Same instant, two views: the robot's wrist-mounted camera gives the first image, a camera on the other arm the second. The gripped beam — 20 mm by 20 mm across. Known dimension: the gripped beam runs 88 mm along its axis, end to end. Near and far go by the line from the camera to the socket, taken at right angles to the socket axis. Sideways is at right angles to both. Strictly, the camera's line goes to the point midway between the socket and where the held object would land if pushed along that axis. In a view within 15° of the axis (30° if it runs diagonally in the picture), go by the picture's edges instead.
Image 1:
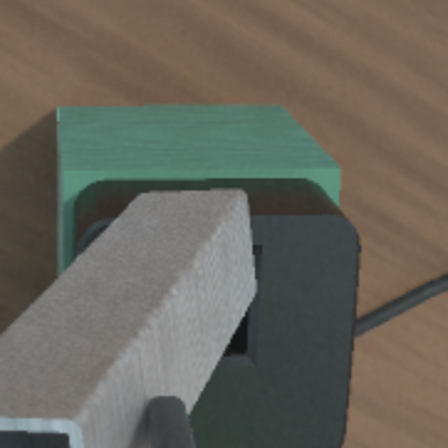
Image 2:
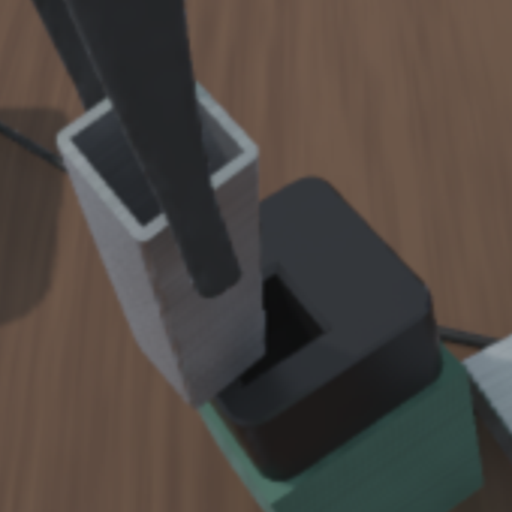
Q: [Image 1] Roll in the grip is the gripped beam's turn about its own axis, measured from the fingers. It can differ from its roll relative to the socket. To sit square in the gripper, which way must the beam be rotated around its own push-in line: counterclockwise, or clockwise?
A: It must be rotated clockwise, by 8 degrees.
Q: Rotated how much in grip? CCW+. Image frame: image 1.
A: +8°
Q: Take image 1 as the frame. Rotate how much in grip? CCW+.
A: -8°
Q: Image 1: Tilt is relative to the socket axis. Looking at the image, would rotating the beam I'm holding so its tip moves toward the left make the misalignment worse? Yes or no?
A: No
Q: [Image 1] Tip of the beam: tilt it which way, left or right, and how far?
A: 20° to the left
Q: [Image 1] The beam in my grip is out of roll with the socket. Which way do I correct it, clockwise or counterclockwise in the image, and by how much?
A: Clockwise, by 8°.
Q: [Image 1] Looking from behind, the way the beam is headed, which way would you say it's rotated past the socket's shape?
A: Counterclockwise.
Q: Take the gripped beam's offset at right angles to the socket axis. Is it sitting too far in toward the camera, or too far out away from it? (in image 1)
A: Too far in toward the camera
